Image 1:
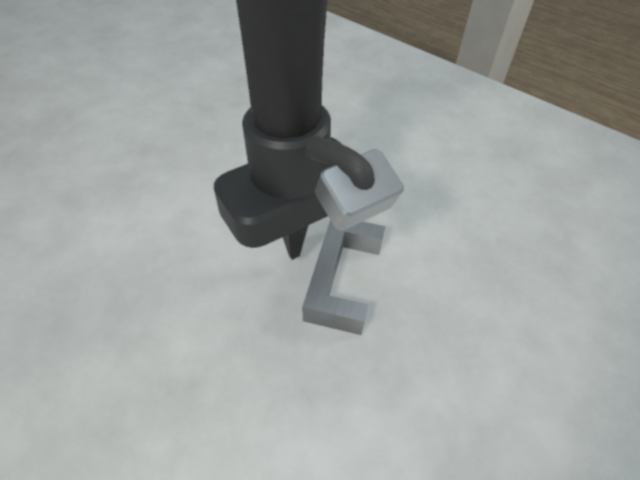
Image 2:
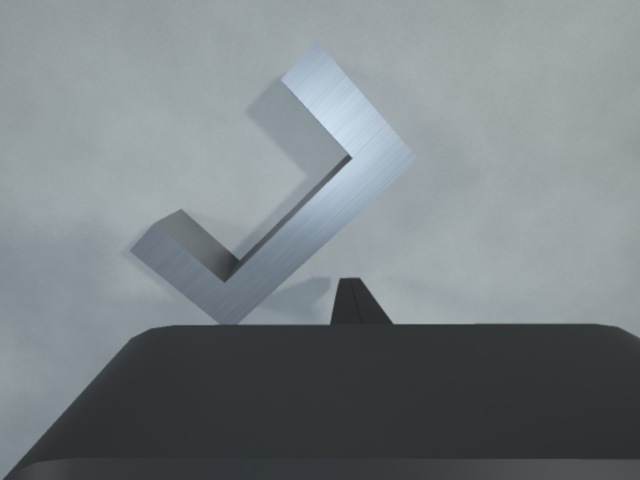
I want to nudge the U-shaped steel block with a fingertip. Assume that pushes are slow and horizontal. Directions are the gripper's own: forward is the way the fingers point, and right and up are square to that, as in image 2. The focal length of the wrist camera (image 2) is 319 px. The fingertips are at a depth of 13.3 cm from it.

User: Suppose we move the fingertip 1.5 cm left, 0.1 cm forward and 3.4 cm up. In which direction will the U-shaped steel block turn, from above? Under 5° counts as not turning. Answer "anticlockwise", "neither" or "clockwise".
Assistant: anticlockwise

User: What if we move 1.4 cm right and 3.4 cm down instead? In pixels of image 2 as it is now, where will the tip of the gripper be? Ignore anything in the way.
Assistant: [378, 350]

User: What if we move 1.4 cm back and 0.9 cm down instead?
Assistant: [351, 319]

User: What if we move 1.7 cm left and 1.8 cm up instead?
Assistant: [306, 242]

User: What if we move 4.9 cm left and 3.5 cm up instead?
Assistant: [223, 200]

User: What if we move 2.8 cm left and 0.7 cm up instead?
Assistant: [282, 268]
